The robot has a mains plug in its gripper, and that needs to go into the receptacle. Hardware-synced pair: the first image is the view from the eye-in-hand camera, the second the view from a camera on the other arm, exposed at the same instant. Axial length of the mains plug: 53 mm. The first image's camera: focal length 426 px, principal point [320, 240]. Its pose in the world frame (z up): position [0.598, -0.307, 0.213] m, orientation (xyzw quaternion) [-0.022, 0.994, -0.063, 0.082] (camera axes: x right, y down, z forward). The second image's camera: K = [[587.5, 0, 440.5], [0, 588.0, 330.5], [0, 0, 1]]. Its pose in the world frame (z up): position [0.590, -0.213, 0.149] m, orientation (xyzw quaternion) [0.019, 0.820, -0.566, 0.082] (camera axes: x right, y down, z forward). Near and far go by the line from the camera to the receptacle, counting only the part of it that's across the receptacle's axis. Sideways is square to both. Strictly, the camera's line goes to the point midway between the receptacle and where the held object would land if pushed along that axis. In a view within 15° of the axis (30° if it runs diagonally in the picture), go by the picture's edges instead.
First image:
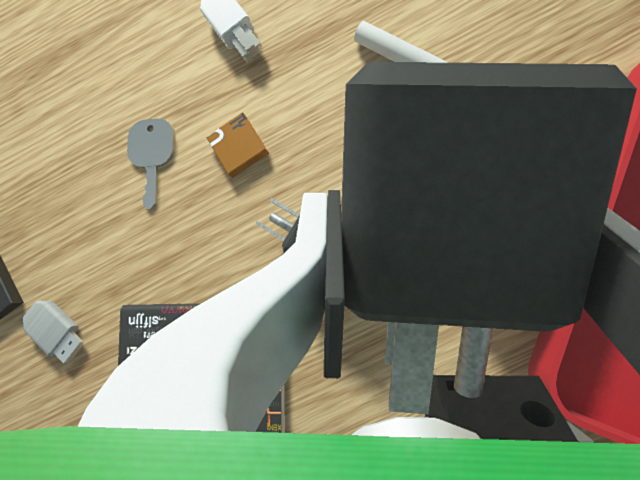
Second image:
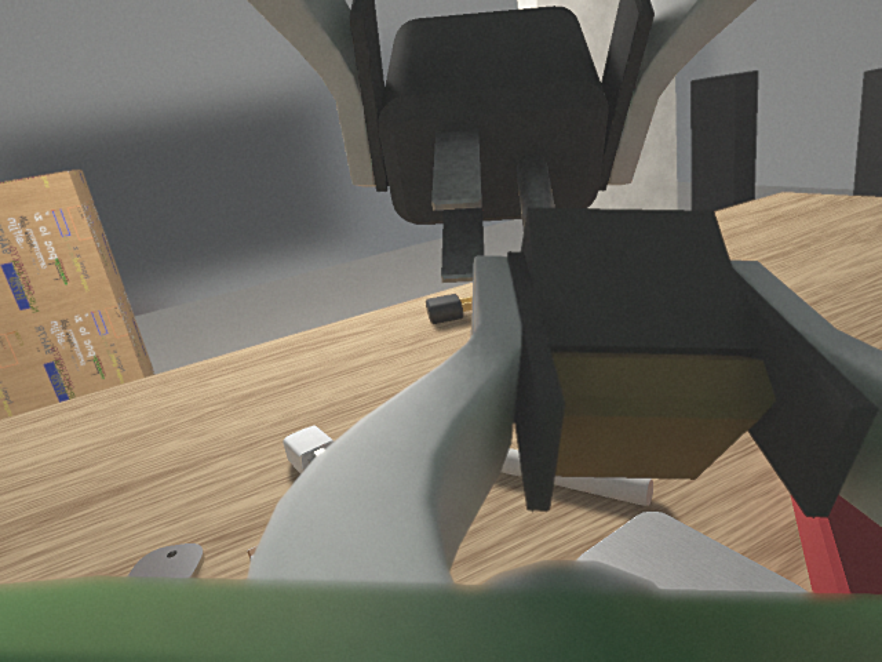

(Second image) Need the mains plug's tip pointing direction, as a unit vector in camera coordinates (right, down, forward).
[-0.02, 0.73, -0.68]

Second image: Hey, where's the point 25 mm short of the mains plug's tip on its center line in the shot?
[491, 145]

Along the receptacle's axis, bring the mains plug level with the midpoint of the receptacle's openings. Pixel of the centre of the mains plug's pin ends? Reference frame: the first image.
[430, 404]

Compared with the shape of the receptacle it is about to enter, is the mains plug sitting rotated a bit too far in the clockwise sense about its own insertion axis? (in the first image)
Yes

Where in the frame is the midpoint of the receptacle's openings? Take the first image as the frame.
[504, 413]

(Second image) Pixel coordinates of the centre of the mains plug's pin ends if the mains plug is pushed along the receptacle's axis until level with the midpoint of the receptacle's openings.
[499, 266]

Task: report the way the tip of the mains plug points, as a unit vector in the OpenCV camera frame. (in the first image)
[-0.02, 0.94, 0.33]

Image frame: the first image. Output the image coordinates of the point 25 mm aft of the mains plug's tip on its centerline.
[449, 257]

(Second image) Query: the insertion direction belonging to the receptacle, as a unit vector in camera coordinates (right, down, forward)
[-0.02, 0.83, -0.55]

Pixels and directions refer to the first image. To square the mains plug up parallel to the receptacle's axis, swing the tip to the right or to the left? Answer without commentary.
left

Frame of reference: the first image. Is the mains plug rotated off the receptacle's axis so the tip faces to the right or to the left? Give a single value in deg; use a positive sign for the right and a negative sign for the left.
4

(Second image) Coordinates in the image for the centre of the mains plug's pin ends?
[498, 242]

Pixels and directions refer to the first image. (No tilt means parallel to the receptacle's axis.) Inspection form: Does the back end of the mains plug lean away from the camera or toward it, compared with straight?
The back end leans 8° away from the camera.

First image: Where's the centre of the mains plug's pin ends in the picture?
[433, 388]

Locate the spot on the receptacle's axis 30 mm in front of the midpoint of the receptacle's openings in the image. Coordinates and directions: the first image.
[549, 271]

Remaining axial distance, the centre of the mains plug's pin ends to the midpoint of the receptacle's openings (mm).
4.2 mm

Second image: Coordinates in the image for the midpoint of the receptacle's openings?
[601, 260]

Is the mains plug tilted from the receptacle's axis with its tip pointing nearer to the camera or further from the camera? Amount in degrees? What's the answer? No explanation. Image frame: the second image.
9° nearer

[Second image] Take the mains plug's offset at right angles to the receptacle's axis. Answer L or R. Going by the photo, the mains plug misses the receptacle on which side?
L

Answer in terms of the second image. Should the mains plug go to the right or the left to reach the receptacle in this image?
The right
